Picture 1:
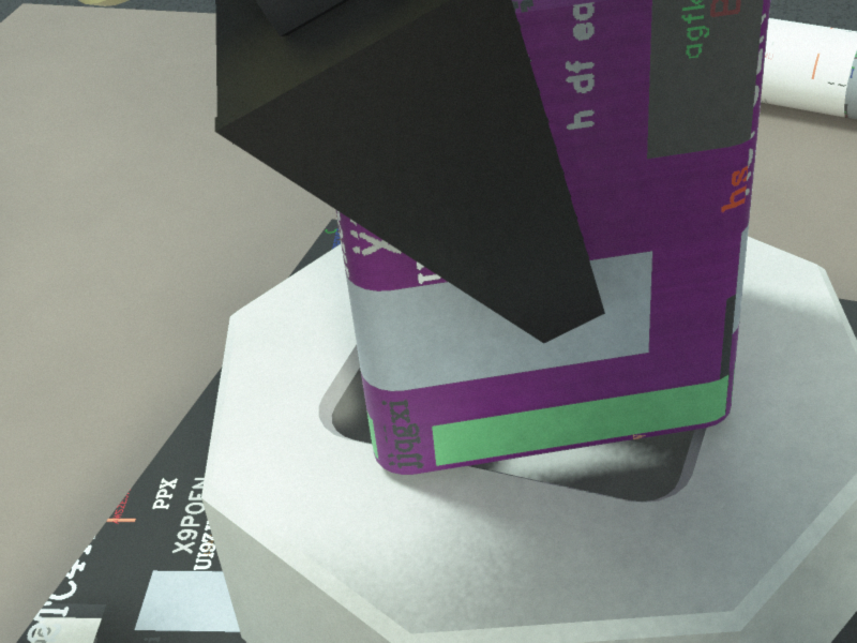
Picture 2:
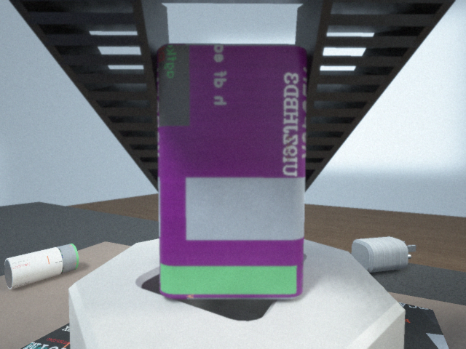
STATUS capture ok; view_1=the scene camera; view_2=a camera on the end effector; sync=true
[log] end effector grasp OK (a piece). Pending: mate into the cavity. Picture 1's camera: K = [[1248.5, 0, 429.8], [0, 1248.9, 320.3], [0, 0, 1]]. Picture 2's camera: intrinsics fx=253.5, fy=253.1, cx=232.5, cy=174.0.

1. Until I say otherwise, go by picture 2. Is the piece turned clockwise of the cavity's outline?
No.
